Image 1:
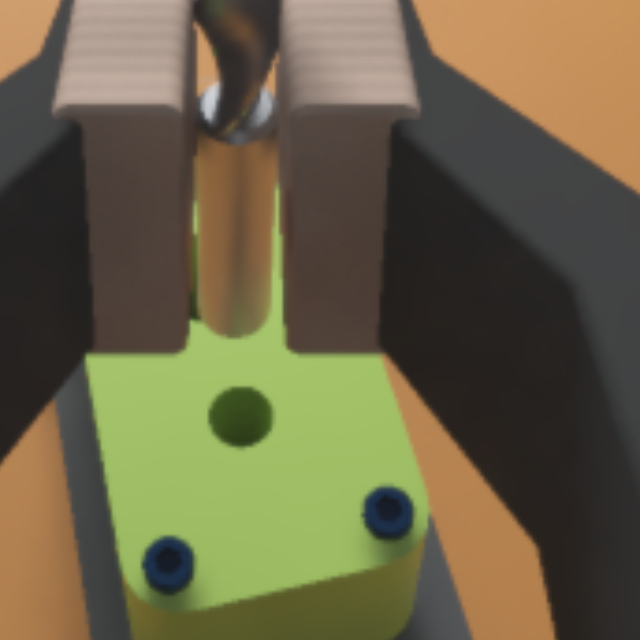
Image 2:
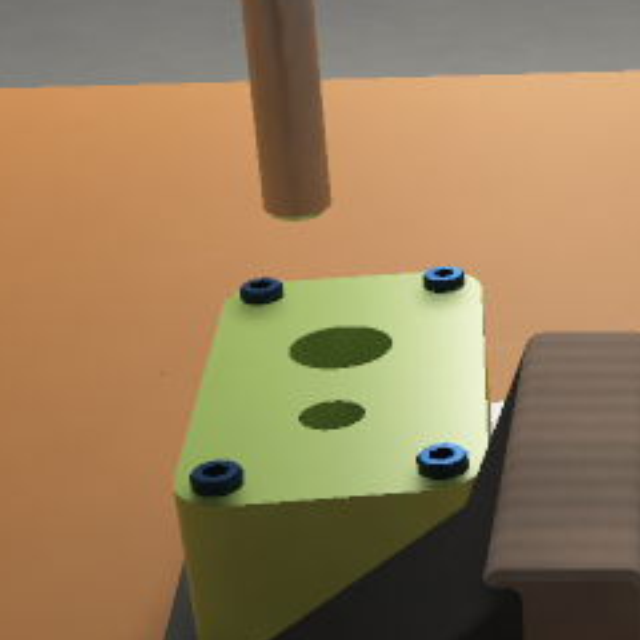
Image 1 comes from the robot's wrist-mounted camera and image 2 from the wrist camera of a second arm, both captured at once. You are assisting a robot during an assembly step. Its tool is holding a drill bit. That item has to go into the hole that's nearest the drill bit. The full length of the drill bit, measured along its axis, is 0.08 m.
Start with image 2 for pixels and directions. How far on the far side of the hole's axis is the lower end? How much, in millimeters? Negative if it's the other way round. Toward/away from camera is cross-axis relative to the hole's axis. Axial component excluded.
-2.0
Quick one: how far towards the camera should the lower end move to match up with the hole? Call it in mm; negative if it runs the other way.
-2.0
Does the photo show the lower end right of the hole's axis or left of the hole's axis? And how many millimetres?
Left, 1.2 mm
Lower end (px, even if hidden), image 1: (234, 309)
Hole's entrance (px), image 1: (241, 416)
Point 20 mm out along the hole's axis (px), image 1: (239, 333)
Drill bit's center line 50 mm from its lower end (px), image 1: (238, 6)
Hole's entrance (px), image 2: (332, 415)
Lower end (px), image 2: (298, 211)
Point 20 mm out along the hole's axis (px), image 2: (315, 271)
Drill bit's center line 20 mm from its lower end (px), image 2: (282, 50)
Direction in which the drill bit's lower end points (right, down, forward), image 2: [0.00, 0.91, 0.42]
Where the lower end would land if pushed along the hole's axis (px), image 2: (323, 423)
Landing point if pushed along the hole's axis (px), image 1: (237, 433)
